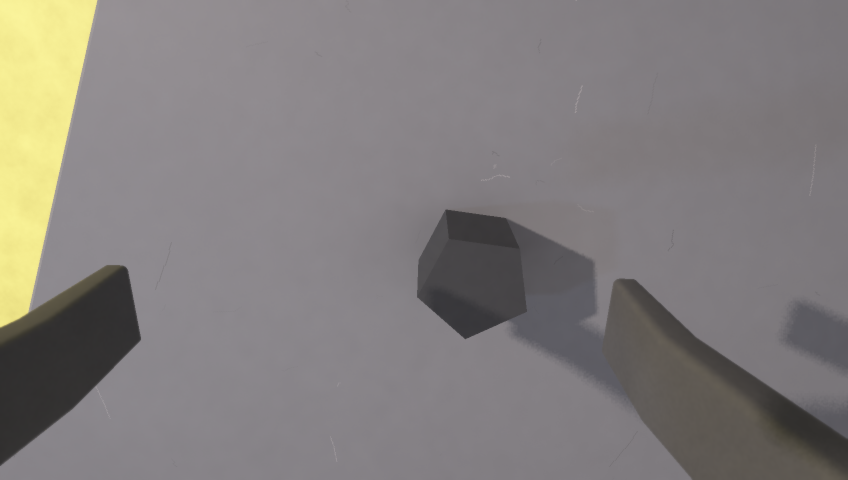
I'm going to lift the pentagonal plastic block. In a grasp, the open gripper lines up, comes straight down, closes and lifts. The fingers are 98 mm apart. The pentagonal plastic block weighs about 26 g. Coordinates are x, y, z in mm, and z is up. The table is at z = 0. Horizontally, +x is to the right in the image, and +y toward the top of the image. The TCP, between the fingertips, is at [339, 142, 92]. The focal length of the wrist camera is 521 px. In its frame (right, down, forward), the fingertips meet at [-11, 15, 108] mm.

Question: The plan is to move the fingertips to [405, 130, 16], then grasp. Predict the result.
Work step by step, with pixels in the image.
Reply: Open fingertips: [444, 235] and [722, 242]
Their height above the table: 16 mm
Way in: a finger hits the pentagonal plastic block at [430, 273].
Answer: A finger hits the pentagonal plastic block on the way in.

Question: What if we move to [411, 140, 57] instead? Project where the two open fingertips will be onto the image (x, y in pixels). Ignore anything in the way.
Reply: [472, 253] and [832, 263]

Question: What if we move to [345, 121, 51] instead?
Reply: [240, 304] and [574, 313]
